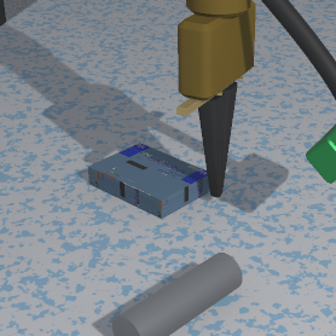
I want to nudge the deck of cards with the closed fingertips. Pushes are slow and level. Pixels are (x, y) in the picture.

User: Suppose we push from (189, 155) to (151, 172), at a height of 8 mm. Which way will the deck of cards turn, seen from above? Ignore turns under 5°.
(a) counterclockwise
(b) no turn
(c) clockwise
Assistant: a
